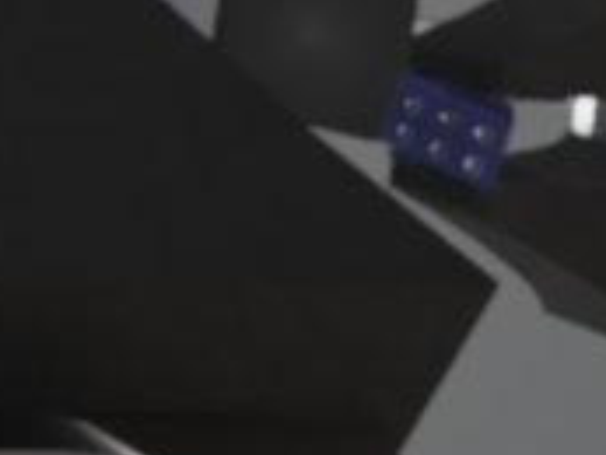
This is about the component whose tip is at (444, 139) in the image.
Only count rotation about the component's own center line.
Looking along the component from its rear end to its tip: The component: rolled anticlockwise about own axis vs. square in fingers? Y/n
Yes
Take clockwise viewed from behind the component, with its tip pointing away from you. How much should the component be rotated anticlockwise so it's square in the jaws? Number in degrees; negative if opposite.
-9
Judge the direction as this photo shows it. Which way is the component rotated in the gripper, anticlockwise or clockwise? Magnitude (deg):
Clockwise, 9°
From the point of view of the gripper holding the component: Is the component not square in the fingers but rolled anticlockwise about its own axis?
Yes
